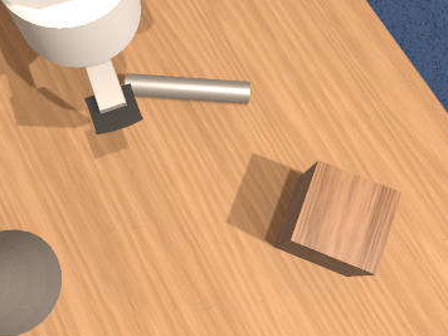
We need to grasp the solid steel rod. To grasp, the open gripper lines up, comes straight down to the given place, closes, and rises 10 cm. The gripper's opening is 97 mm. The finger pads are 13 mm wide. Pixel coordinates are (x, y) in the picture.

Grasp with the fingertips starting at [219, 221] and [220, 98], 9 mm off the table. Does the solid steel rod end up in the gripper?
No.
